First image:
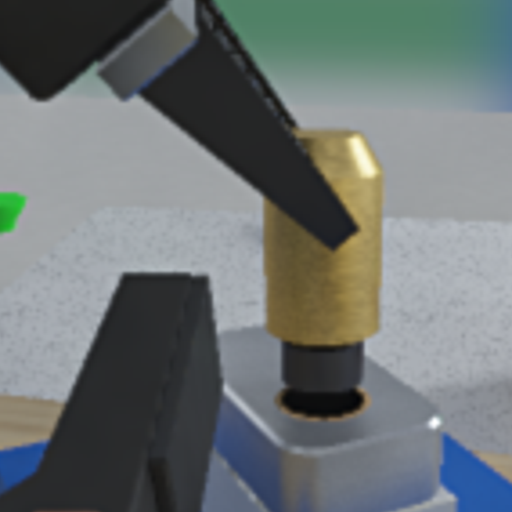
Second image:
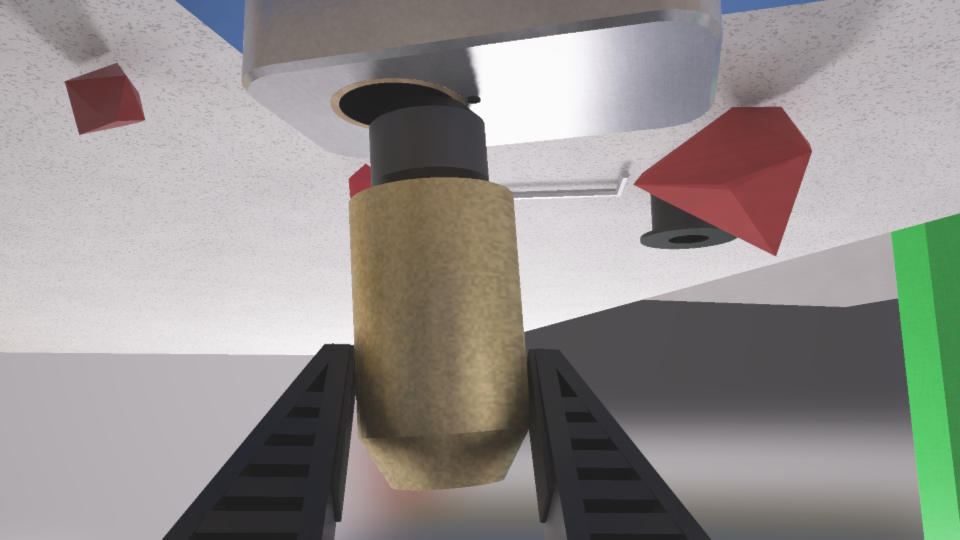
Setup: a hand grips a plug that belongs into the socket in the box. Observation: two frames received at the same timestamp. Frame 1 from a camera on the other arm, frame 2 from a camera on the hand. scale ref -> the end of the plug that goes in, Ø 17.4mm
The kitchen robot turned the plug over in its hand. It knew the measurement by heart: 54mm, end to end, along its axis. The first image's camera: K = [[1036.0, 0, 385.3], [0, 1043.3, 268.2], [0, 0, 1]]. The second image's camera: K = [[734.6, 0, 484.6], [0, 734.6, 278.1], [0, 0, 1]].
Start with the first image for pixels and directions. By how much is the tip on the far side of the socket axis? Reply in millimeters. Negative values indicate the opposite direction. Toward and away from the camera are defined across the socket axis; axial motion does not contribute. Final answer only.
4

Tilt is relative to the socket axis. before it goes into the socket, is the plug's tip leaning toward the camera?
yes

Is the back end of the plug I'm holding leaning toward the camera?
No.
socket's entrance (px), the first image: (323, 399)
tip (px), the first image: (322, 389)
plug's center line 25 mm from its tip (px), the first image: (322, 274)
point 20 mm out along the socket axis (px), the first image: (324, 309)
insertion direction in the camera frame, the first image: [-0.03, 0.95, 0.31]
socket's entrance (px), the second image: (399, 107)
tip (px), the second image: (426, 112)
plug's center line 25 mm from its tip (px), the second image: (435, 276)
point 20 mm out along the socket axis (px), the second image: (398, 238)
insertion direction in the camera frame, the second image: [-0.01, -0.99, 0.17]
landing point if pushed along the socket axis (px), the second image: (426, 109)
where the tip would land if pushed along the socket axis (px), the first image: (322, 391)
